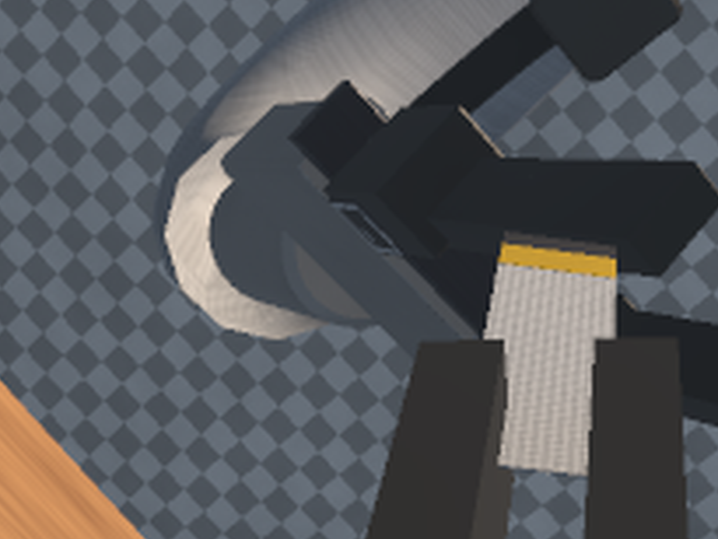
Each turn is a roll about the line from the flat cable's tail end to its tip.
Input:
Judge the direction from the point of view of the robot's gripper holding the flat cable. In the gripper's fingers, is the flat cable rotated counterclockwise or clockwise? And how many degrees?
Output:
clockwise, 9.2°

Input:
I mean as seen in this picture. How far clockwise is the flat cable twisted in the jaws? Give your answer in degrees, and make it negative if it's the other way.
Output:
9.2

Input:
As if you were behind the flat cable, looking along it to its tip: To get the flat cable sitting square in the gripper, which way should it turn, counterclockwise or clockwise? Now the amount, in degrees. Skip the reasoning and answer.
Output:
counterclockwise, 9.2°

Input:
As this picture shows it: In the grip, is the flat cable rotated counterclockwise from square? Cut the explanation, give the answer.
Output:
no
